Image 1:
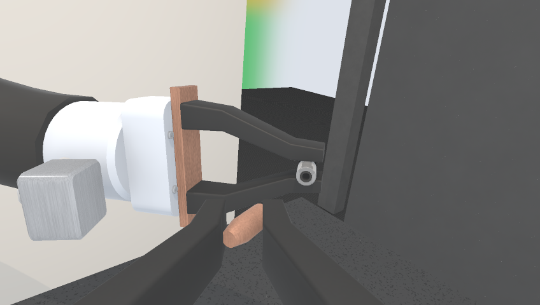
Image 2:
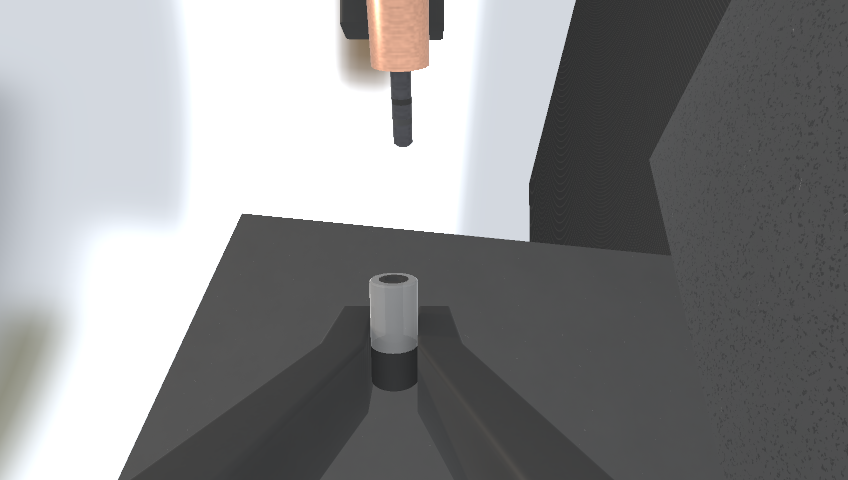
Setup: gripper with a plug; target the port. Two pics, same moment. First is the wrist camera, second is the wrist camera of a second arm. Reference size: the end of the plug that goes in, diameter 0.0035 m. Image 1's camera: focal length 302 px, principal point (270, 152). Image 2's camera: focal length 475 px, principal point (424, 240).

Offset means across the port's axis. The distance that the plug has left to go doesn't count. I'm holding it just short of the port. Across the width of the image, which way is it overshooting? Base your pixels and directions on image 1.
To the left.
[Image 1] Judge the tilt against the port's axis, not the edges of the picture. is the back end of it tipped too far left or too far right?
left
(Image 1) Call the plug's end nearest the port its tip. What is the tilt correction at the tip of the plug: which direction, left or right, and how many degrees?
Left, 21°
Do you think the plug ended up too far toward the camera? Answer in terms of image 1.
No
